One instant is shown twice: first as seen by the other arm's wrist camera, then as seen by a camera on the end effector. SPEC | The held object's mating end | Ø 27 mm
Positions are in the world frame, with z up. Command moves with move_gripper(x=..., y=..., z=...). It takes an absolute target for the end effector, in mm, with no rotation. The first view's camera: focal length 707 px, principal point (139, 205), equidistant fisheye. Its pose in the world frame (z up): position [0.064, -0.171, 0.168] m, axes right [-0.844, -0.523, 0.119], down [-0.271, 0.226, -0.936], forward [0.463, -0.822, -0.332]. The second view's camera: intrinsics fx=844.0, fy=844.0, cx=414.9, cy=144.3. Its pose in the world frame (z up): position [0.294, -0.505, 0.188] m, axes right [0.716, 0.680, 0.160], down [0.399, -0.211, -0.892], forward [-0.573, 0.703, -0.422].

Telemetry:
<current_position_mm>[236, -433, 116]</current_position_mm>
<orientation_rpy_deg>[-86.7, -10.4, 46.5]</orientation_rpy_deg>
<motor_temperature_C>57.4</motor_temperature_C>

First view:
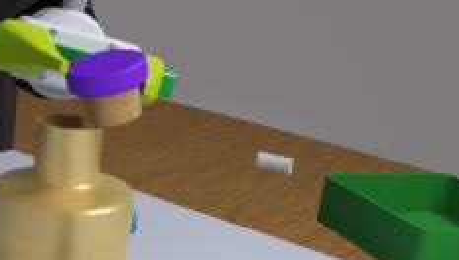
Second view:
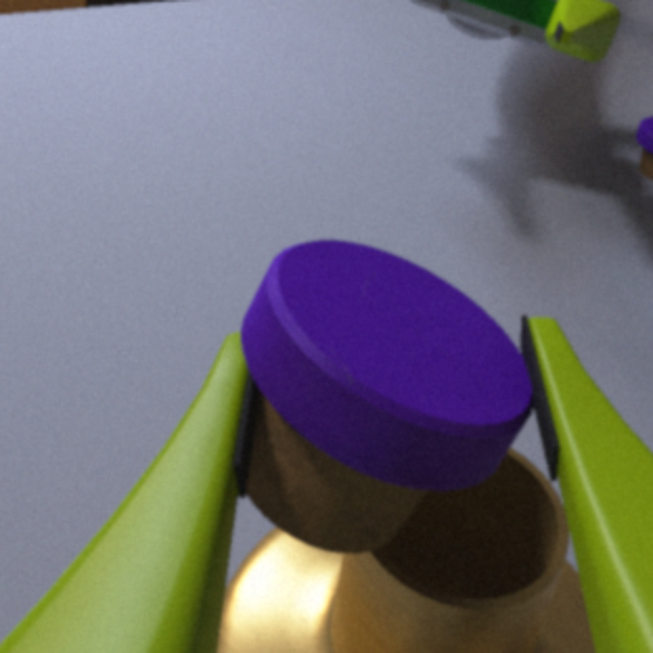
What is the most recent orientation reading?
[-86.7, -10.4, 46.5]
